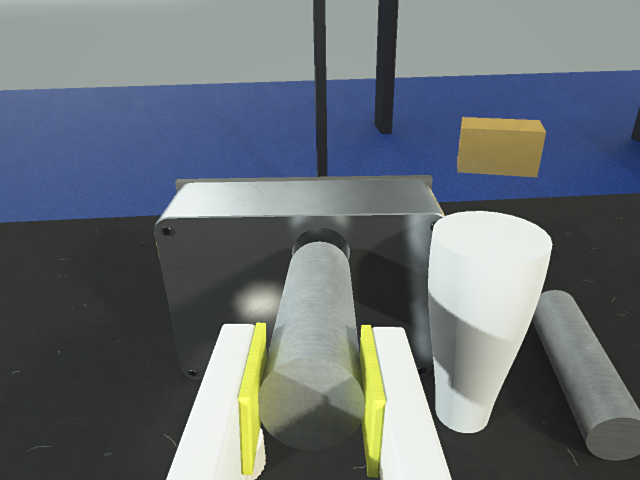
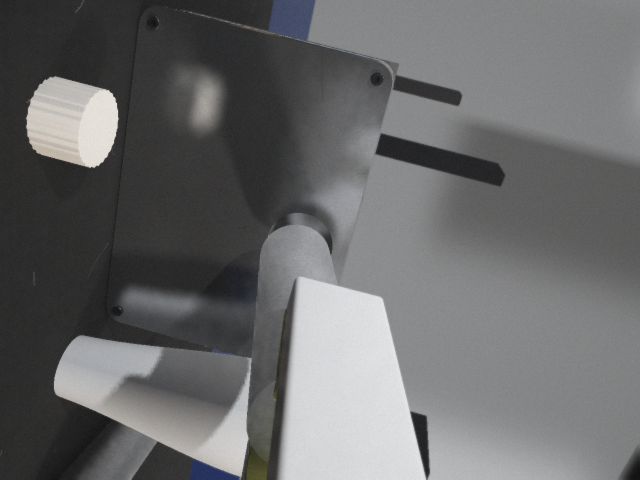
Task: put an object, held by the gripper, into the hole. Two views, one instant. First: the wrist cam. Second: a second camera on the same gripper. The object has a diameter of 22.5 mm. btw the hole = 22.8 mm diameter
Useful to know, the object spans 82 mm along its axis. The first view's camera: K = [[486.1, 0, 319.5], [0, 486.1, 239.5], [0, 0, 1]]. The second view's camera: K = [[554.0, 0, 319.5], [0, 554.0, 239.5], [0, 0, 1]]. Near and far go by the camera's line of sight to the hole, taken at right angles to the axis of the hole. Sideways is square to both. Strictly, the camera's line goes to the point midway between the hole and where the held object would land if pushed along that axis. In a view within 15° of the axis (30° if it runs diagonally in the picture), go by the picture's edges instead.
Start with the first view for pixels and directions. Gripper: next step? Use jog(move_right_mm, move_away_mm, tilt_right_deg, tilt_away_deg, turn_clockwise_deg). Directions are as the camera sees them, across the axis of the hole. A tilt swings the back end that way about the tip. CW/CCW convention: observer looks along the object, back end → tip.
jog(0.5, 0.7, 1, 11, 0)
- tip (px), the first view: (319, 270)
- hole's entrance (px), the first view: (320, 253)
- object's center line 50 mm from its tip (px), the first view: (315, 333)
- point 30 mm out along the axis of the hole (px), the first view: (320, 296)
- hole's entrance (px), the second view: (299, 244)
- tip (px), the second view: (295, 257)
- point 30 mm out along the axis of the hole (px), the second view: (283, 277)
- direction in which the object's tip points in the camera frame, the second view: [-0.07, -0.34, 0.94]
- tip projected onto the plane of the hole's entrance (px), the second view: (302, 243)
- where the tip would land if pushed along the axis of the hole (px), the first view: (319, 252)

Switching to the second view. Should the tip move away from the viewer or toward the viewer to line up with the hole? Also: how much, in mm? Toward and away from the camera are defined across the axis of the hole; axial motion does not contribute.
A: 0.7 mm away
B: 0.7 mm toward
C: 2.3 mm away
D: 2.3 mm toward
A

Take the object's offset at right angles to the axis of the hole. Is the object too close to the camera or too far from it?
Too close
